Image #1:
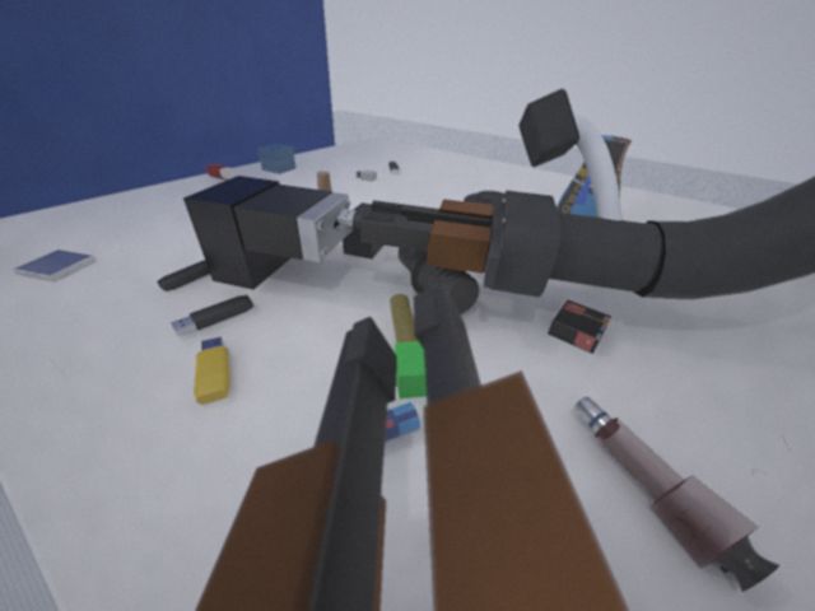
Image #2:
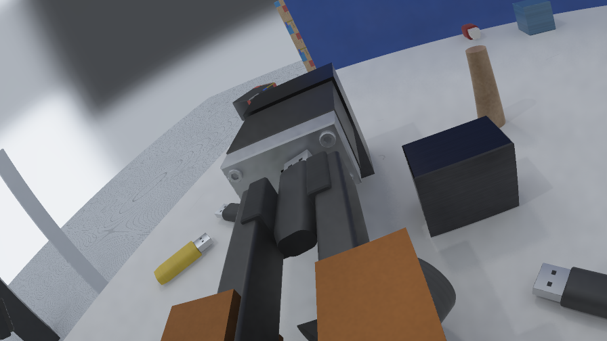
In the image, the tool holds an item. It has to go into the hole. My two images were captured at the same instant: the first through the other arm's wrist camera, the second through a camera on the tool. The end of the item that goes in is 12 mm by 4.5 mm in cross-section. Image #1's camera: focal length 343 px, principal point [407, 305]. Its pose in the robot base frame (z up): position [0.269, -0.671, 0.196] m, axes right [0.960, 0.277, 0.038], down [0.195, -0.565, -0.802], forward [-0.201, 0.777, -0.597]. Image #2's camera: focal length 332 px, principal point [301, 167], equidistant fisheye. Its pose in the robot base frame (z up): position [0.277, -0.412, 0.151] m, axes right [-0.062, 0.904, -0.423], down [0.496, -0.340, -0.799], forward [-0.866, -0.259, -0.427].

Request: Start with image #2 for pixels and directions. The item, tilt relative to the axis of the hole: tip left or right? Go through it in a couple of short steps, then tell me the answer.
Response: Tip at [298, 160]
50 mm back along its center line: [297, 241]
If it were straight, that would be at [287, 243]
The difference has a component of 10.0 px right
At about 3.46 px/mm, that's 10.0 / 3.46 = 2.9 mm
Its tail end leans asin(2.9 / 50) = 3° that way, so its tip points left
Answer: left

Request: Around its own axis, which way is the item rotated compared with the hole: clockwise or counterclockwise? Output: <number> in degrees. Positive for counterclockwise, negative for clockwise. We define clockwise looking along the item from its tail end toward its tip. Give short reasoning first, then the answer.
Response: Across its tip, its midline runs from [287, 167] to [310, 152]
Matched to the hole, that would run from [285, 165] to [311, 154]
So it's rolled about 11° counterclockwise
Answer: 11

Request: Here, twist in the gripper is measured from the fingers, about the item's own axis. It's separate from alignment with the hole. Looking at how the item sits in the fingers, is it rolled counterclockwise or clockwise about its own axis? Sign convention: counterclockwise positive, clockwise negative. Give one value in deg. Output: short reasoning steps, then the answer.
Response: Across its tip, its midline runs from [287, 167] to [310, 152]
Square in the fingers, that would run from [285, 166] to [311, 154]
So it's rolled about 9° counterclockwise
Answer: 9

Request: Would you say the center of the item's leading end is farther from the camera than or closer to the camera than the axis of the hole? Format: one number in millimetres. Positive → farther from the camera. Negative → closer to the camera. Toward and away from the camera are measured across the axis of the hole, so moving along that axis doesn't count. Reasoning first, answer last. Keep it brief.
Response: Image #2: tip at [298, 160], hole at [296, 170]
Image #1: tip at [340, 215], hole at [337, 223]
Let g be the gap along the axis, d the offset away from image #2's camera, and s the offset to the right in image #2
s ≈ 0.5 mm
In image #2 it looks -4.3 mm out along the axis: 0.51 g + 0.86 d = -4.3
In image #1 it looks 1.6 mm out along the axis: 0.91 g - 0.05 d + 0.42 s = 1.6
Solving: g = 1.2 mm, d = -5.7 mm
Answer: -5.7

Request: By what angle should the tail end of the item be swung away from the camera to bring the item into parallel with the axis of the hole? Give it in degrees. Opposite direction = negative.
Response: 1
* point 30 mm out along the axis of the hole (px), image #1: [375, 229]
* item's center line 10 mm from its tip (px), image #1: [353, 217]
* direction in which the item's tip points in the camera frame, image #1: [-0.97, -0.17, 0.15]
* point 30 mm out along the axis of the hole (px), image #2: [289, 213]
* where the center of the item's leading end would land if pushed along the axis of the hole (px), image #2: [298, 159]
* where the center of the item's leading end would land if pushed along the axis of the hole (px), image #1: [338, 215]

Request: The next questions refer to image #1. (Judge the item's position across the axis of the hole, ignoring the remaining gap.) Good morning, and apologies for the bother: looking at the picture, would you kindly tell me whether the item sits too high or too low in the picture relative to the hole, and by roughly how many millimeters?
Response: Too high, by 5.6 mm
